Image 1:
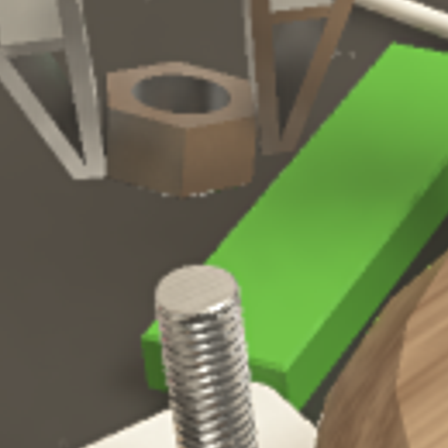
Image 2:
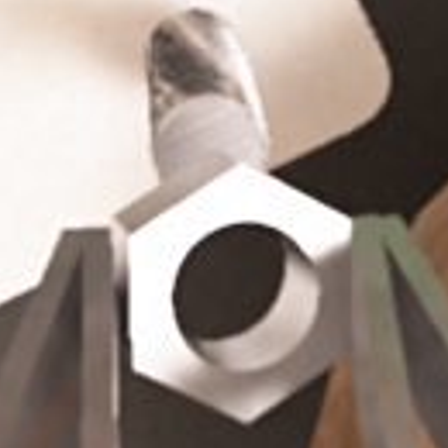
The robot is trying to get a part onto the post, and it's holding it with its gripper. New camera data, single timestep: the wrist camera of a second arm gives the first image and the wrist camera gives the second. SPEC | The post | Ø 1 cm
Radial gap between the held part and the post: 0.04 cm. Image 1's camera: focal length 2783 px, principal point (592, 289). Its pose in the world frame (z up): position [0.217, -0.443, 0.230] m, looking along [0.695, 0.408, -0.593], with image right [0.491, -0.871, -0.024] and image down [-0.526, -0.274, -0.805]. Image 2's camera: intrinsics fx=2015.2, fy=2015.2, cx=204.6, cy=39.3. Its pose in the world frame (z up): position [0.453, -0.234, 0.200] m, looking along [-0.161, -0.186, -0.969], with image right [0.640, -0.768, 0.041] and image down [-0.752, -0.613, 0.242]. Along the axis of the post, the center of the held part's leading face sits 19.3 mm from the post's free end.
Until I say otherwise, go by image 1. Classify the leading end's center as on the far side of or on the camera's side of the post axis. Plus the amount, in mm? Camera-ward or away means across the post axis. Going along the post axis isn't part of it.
Camera's side, 3.0 mm

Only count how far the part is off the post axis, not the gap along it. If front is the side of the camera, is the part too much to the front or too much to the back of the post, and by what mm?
Too much to the front, 3.0 mm.

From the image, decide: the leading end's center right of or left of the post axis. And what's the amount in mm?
Left, 0.4 mm

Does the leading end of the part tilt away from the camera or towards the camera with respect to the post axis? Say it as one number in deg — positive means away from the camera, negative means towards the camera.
-8

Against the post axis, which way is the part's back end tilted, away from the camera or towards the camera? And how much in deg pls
Away, 8°

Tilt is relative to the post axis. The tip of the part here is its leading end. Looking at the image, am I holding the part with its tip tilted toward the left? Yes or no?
Yes

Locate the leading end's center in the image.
(175, 164)

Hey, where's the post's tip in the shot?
(196, 288)

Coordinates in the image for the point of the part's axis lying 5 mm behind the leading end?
(179, 123)

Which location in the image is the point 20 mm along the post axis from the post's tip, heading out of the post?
(176, 144)

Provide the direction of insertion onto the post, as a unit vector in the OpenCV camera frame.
[0.02, 0.81, 0.59]

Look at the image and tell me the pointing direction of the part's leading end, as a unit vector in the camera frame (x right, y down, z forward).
[-0.14, 0.89, 0.44]

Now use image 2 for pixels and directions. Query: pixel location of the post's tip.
(209, 153)

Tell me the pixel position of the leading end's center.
(216, 269)

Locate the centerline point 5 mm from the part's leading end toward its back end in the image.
(232, 284)

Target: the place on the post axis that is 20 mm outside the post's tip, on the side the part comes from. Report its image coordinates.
(221, 234)

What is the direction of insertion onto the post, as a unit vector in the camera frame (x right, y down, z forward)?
[-0.04, -0.24, 0.97]

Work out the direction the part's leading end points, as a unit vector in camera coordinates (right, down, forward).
[-0.23, -0.10, 0.97]

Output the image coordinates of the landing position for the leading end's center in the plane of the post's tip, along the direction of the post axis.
(205, 188)

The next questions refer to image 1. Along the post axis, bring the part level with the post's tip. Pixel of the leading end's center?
(194, 303)
